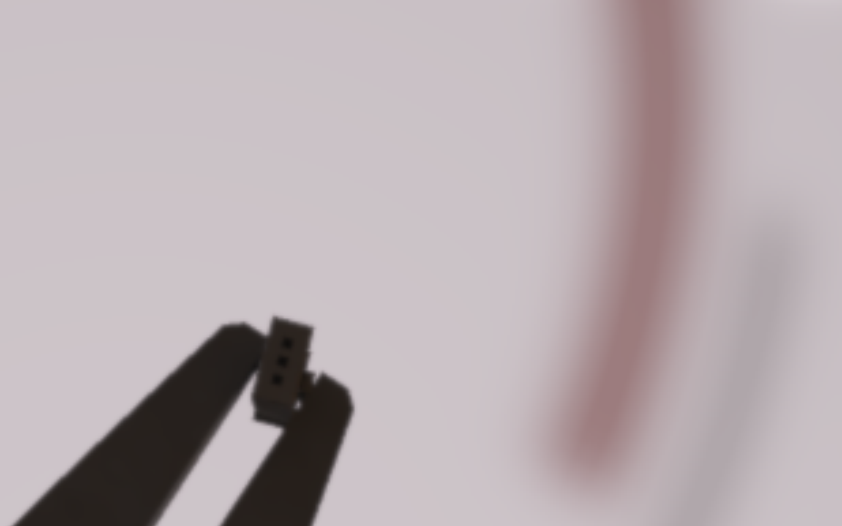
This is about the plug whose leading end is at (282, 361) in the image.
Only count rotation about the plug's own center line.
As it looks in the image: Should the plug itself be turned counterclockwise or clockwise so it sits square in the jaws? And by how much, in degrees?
Clockwise, 17.6°
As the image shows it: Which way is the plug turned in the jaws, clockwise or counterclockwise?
Counterclockwise
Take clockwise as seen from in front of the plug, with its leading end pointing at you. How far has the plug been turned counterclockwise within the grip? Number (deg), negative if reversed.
17.6
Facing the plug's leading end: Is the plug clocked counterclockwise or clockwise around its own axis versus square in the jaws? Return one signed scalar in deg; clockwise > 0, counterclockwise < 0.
-17.6
